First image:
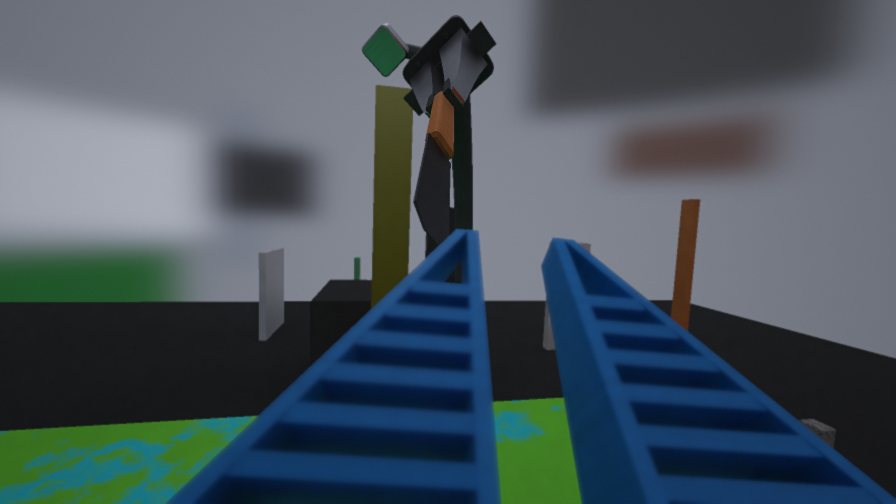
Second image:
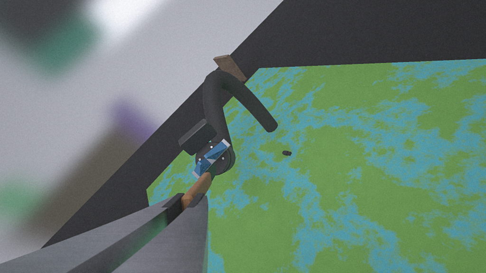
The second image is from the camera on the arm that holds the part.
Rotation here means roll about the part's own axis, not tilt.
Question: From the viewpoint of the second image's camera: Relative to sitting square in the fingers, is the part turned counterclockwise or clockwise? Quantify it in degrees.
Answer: 7° counterclockwise

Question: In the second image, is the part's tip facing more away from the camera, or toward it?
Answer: Away
